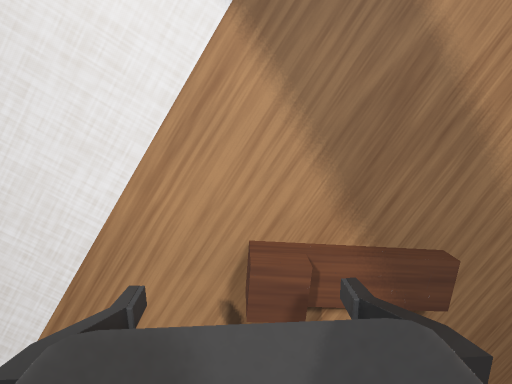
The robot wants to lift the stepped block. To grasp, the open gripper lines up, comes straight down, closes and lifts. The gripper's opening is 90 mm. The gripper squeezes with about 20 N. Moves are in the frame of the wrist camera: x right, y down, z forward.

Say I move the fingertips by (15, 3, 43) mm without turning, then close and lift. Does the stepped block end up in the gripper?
Yes.

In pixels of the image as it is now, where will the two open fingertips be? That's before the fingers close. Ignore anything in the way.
(196, 275) and (344, 270)

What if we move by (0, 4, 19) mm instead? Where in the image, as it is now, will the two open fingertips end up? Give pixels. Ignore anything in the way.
(159, 291) and (330, 284)

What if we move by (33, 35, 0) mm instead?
(218, 372) and (409, 362)

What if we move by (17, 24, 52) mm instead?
(204, 304) and (344, 298)

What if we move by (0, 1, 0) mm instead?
(146, 298) and (340, 291)

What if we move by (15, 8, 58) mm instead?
(201, 277) and (338, 272)

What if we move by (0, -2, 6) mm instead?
(151, 287) and (336, 280)

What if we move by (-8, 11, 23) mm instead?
(147, 302) and (314, 295)
